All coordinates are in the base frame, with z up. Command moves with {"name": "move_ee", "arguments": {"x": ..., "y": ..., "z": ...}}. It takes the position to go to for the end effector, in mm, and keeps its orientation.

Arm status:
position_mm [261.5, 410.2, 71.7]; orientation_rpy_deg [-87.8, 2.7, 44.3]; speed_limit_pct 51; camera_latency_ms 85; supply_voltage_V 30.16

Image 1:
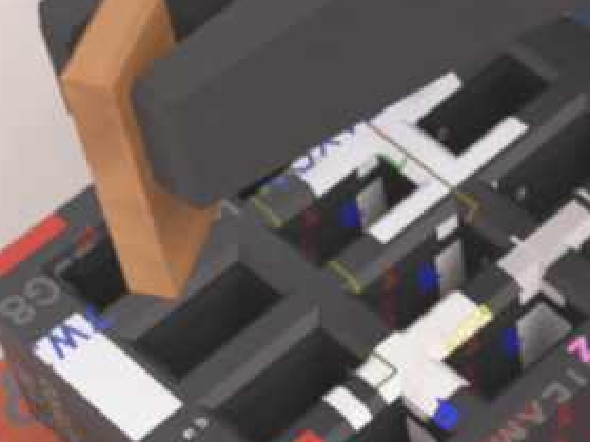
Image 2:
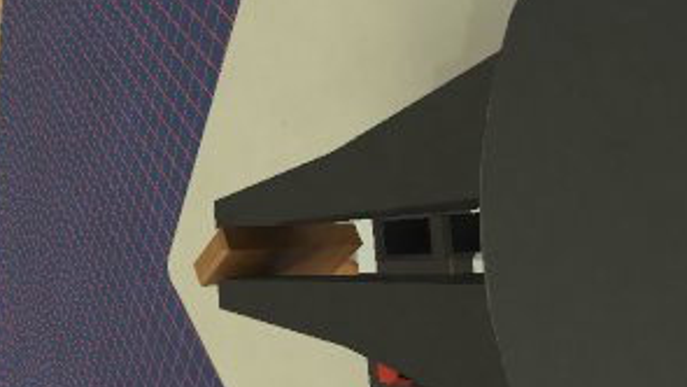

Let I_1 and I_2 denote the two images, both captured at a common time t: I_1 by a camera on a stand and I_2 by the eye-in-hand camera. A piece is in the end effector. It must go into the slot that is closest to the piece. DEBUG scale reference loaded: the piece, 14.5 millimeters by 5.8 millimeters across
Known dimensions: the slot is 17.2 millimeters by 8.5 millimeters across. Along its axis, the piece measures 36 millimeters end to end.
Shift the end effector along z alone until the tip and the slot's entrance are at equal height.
{"name": "move_ee", "arguments": {"x": 261.5, "y": 410.2, "z": 56.5}}

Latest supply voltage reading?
30.16 V

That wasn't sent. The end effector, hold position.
{"name": "move_ee", "arguments": {"x": 261.5, "y": 410.2, "z": 71.7}}
